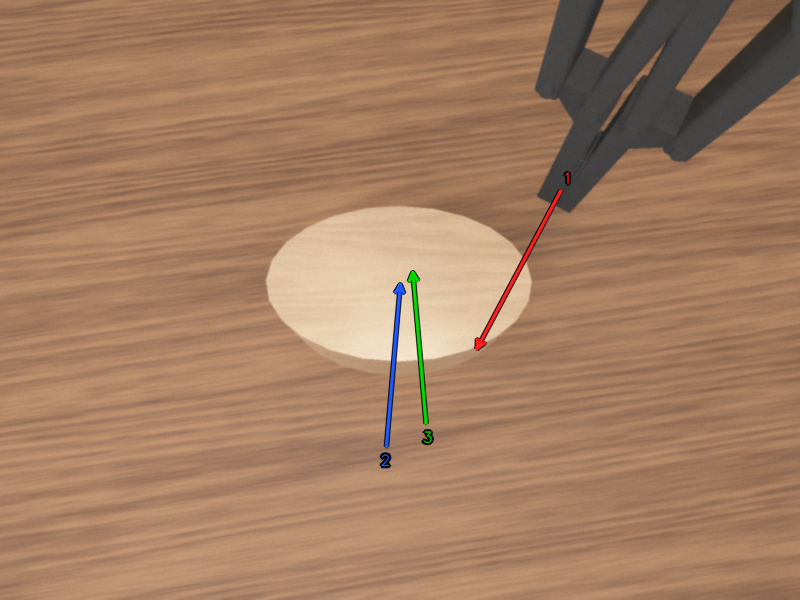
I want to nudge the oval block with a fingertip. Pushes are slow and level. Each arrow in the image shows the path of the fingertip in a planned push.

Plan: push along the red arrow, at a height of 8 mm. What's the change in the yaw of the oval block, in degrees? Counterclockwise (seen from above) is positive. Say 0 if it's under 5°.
-32

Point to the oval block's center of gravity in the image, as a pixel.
(398, 296)
